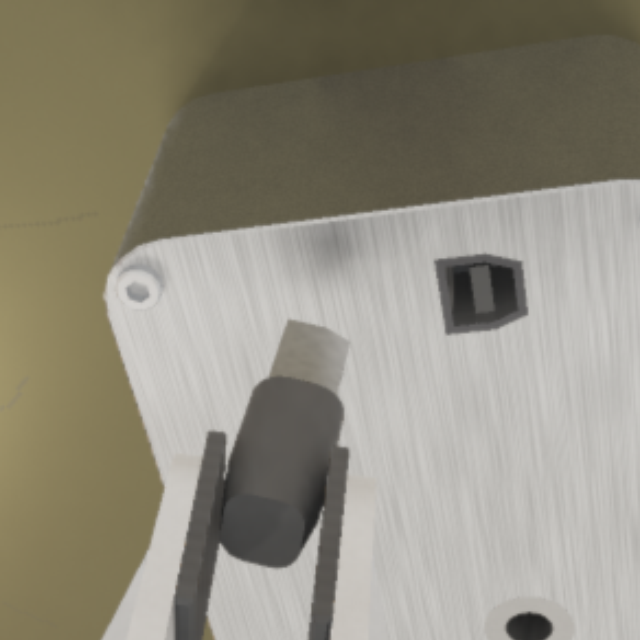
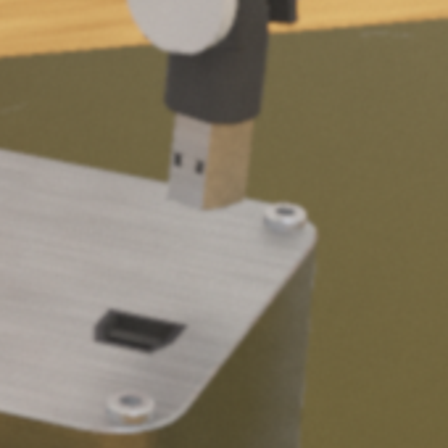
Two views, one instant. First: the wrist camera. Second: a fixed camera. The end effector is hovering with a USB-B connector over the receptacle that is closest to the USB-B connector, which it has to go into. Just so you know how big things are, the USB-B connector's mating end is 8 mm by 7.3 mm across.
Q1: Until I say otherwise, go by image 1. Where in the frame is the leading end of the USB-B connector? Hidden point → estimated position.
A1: x=315, y=353
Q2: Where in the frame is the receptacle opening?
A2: x=482, y=293
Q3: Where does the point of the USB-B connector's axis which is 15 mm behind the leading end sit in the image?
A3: x=289, y=437
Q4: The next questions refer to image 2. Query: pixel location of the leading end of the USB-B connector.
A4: x=202, y=200
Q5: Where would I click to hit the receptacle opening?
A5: x=135, y=332
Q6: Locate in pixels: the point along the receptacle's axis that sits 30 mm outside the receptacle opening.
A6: x=150, y=110
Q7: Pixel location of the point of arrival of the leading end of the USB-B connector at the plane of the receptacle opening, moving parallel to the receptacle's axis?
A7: x=196, y=277
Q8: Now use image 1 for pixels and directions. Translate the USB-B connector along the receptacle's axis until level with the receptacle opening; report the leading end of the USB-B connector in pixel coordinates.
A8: x=322, y=300
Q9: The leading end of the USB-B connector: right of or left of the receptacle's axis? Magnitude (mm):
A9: 19 mm left
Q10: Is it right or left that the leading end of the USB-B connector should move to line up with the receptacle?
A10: Right
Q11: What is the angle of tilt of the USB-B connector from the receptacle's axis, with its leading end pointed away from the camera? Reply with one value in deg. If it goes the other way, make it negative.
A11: -1
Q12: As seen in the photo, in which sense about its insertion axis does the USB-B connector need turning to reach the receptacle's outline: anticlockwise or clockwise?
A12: anticlockwise
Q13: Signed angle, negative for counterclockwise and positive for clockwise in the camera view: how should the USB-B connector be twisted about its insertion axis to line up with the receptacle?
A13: -20°
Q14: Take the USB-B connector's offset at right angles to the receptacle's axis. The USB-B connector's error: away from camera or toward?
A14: Away from the camera.
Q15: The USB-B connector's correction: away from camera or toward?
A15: Toward the camera.
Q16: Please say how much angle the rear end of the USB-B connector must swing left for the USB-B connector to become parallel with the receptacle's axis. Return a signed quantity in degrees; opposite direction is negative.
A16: -5
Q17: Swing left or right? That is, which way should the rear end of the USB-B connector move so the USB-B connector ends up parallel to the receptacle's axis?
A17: Right
